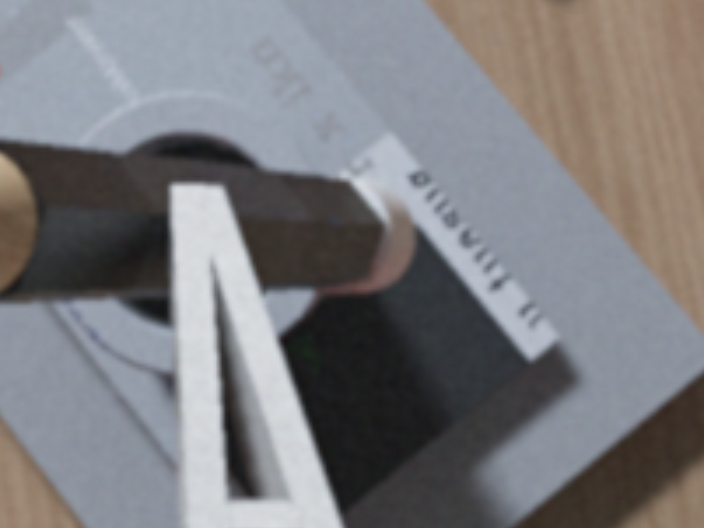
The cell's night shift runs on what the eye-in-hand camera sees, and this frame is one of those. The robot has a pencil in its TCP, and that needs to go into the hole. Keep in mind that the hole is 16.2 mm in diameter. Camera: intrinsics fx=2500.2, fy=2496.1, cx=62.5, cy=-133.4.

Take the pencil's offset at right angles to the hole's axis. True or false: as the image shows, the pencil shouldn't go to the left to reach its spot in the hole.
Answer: False

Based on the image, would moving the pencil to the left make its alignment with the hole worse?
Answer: No

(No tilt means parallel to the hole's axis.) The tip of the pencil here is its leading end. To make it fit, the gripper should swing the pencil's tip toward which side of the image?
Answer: Left

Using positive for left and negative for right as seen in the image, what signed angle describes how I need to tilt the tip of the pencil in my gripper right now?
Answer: 15°
